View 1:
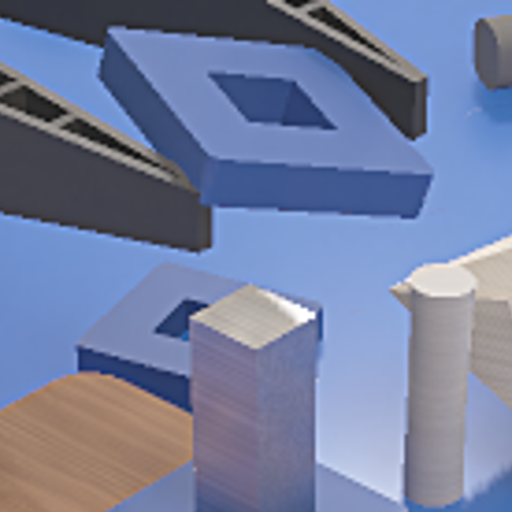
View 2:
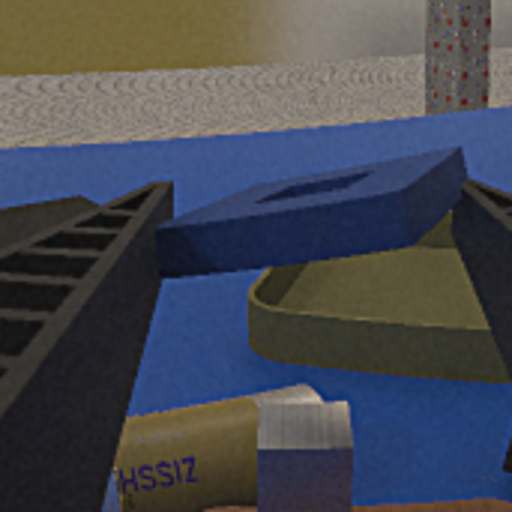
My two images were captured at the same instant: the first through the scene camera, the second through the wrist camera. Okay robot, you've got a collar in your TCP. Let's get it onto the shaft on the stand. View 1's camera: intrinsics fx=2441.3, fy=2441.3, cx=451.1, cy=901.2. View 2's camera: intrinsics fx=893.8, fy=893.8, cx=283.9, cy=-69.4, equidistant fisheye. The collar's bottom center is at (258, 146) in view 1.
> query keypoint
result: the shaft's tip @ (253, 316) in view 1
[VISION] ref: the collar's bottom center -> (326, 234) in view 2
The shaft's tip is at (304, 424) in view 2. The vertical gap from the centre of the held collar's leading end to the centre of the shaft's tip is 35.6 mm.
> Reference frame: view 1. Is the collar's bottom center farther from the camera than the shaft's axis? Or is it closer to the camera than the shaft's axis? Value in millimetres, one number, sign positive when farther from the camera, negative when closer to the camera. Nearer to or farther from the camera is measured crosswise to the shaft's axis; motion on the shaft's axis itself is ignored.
-5.9

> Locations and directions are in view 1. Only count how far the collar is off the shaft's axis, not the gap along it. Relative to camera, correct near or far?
Far

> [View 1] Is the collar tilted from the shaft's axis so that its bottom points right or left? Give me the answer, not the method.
left

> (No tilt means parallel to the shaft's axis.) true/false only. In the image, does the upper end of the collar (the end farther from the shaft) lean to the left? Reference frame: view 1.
false

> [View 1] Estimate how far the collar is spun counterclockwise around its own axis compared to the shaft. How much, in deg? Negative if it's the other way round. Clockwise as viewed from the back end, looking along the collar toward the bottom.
-22

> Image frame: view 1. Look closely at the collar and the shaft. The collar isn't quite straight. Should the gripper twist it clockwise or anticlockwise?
anticlockwise

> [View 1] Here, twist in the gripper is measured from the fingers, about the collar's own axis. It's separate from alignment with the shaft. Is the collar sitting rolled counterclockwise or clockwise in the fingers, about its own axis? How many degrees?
clockwise, 23°

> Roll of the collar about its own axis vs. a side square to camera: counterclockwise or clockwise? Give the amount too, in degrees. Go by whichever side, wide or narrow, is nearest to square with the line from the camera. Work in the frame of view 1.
counterclockwise, 33°

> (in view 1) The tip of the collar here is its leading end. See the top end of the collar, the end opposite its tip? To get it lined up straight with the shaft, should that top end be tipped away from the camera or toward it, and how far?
Toward the camera, 2 degrees.

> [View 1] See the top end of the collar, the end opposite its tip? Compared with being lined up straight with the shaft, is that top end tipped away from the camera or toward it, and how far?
Away from the camera, 2 degrees.
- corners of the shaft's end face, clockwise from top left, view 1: (189, 316), (250, 283), (316, 315), (256, 349)
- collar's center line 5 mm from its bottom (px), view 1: (266, 119)
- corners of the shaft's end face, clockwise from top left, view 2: (259, 402), (347, 401), (353, 447), (257, 448)
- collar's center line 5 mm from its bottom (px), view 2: (320, 206)
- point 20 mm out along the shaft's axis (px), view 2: (305, 327)
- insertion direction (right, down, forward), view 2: [0.00, 1.00, 0.01]
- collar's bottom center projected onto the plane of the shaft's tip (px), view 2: (323, 411)
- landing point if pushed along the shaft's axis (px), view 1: (259, 333)
